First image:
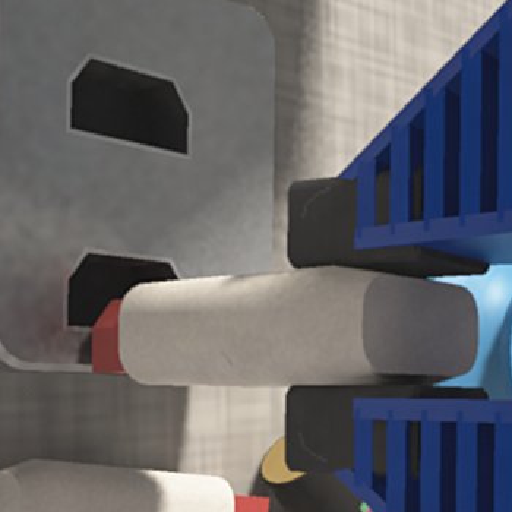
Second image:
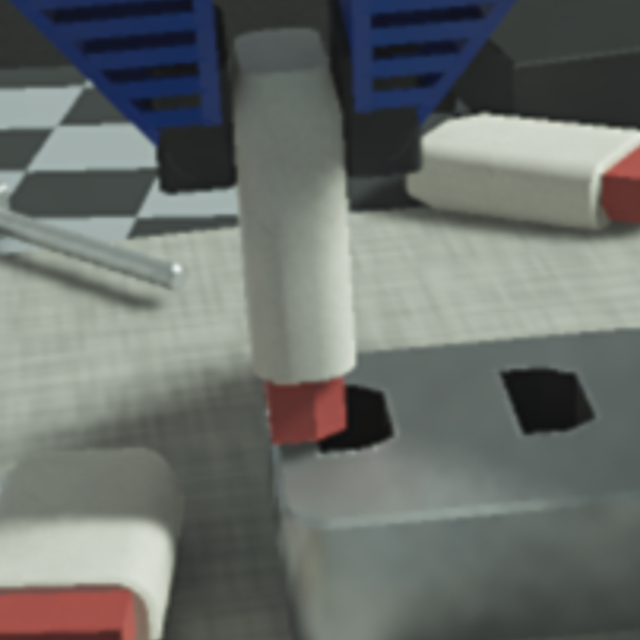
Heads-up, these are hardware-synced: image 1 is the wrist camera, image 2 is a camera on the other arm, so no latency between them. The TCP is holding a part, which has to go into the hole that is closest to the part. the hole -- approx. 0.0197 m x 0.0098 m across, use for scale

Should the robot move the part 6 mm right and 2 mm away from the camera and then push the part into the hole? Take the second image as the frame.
Yes. It's already straight, so go ahead.

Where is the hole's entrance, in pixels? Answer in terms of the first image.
x=129, y=293

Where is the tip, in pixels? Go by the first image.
x=151, y=339

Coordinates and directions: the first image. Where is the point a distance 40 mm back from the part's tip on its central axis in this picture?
x=377, y=329

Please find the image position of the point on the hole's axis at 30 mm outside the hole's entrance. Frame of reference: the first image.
x=290, y=281

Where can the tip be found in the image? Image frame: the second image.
x=304, y=410

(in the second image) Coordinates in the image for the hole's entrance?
x=351, y=416

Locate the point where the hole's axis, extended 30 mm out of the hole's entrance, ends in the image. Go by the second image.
x=338, y=195

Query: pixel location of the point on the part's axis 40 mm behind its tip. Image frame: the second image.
x=283, y=104

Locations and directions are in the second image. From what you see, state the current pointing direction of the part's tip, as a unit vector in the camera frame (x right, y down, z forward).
[0.08, 0.89, 0.44]

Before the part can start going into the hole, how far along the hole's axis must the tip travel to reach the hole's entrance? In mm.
2 mm

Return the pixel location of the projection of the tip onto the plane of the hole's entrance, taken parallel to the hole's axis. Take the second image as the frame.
x=305, y=427

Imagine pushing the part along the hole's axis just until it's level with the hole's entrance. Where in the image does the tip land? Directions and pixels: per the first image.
x=140, y=339

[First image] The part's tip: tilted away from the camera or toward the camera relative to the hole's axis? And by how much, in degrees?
away, 1°

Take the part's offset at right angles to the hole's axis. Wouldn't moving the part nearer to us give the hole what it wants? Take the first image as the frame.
Yes

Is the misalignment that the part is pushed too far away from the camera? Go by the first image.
Yes
